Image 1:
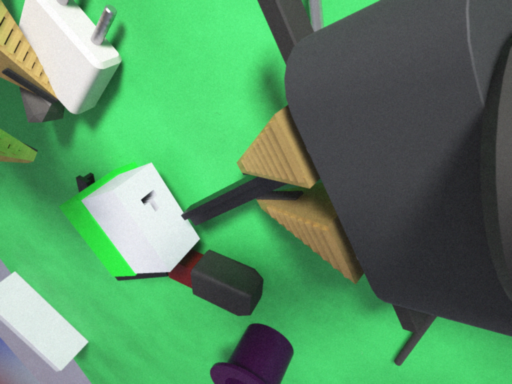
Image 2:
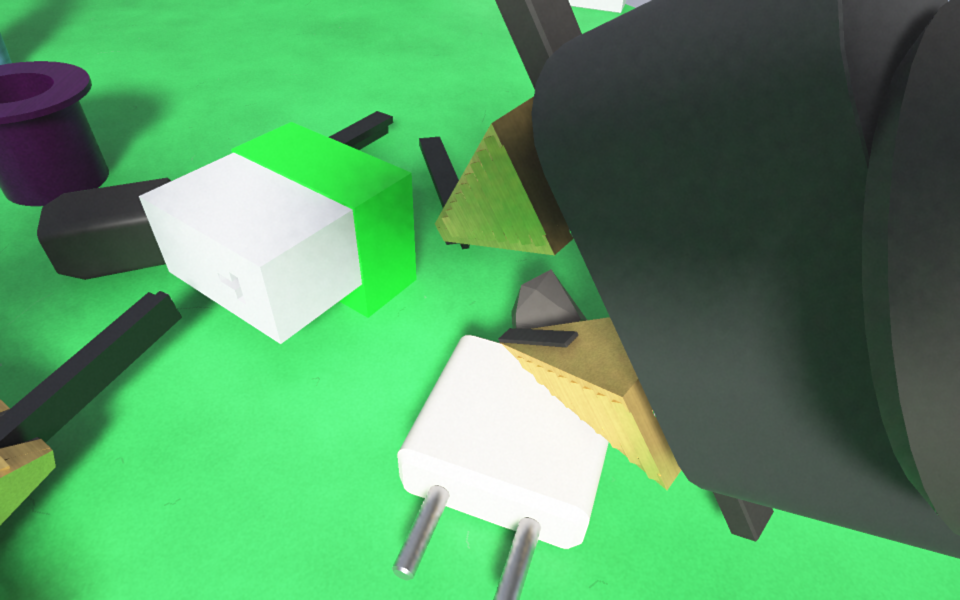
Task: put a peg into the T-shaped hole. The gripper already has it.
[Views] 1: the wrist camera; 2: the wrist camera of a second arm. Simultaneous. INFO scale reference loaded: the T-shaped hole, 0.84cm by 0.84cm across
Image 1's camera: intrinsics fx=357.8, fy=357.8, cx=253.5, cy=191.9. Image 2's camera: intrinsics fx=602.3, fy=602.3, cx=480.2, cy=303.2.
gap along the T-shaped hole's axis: 10.1 mm
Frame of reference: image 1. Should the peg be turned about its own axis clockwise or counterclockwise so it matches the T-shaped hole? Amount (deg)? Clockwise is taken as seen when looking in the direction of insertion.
0.2° clockwise
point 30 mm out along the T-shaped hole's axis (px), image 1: (198, 191)
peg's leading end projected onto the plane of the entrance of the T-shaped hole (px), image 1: (176, 220)
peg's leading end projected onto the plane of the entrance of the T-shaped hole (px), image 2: (199, 278)
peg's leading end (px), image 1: (190, 217)
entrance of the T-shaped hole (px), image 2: (230, 284)
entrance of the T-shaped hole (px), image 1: (152, 202)
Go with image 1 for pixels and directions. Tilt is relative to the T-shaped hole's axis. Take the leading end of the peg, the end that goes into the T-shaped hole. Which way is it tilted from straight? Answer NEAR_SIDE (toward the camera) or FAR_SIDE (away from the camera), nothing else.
NEAR_SIDE
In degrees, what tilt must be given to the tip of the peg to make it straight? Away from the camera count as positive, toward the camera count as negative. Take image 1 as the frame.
+1.5°
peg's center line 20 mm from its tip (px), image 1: (221, 202)
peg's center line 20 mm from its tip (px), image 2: (94, 360)
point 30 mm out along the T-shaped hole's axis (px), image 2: (107, 360)
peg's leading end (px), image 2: (163, 300)
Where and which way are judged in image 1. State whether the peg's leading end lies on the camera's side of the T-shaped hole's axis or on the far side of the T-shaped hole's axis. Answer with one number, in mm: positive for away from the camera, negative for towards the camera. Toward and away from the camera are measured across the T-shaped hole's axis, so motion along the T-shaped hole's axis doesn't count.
11.1
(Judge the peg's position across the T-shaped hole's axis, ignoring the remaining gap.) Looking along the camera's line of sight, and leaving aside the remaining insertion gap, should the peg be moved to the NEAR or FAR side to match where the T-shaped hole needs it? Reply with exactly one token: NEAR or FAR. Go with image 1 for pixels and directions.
NEAR
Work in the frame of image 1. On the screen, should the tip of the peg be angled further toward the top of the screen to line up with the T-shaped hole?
Yes
